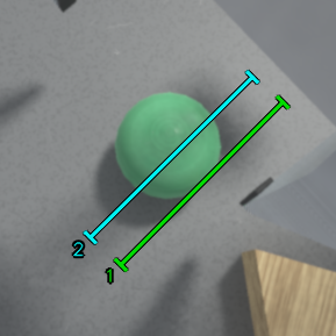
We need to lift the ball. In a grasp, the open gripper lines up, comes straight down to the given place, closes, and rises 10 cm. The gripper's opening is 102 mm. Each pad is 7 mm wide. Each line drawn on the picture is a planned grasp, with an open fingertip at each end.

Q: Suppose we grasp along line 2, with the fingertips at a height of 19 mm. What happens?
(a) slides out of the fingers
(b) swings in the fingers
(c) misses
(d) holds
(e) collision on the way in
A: d
